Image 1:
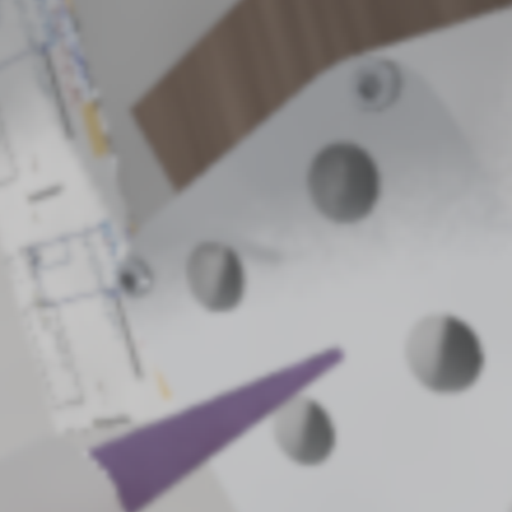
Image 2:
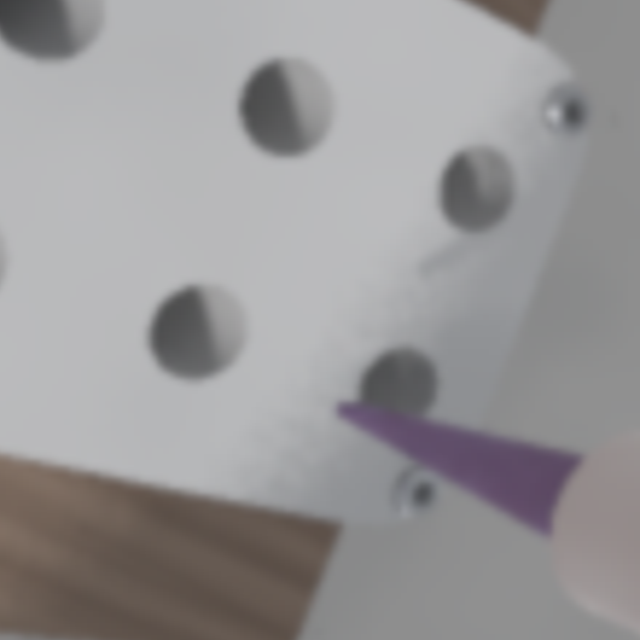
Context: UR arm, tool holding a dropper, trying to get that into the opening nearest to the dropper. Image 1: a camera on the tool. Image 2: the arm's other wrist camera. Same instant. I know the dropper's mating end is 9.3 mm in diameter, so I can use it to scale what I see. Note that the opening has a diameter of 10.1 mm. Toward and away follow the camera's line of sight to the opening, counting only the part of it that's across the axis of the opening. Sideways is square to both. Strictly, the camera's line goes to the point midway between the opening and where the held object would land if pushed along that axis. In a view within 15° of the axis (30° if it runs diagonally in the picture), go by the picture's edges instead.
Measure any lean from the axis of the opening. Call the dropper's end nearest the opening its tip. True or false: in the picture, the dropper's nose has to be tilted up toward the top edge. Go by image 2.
True

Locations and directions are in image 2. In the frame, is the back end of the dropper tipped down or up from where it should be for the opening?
up

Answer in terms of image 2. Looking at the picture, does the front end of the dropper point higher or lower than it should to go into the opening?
lower

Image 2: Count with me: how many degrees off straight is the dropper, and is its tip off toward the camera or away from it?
3 degrees, away from the camera.

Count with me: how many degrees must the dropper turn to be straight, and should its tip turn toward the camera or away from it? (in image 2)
3 degrees, toward the camera.

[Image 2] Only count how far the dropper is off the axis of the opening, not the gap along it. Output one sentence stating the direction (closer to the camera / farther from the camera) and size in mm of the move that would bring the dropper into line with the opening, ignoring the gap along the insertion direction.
Move it 5.5 mm closer to the camera.
